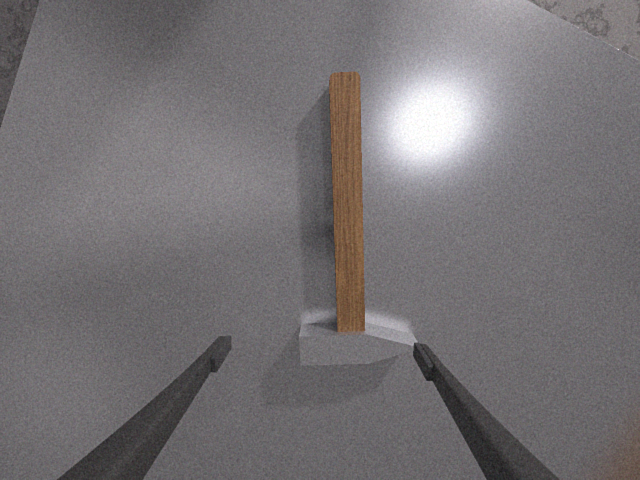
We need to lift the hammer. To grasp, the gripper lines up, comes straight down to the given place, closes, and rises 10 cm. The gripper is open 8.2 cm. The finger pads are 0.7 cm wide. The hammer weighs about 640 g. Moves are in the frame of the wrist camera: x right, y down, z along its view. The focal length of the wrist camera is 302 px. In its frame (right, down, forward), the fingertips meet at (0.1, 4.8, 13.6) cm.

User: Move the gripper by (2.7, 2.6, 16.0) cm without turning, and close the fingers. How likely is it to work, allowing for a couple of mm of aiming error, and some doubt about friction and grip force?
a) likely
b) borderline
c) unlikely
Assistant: a
